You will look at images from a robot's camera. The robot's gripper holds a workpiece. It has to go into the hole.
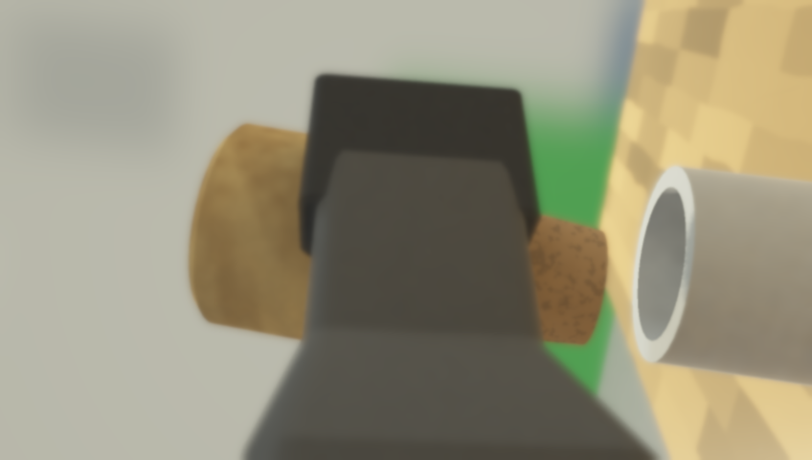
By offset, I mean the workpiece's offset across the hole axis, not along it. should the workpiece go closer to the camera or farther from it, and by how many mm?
farther from the camera, 2.3 mm
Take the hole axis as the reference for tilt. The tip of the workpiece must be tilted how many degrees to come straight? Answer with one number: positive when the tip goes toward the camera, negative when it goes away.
+3°
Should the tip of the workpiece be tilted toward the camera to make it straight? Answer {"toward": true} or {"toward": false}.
{"toward": true}
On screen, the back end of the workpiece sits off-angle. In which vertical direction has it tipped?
Up
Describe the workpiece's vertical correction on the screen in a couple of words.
Move it up
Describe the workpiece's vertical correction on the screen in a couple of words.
Move it up
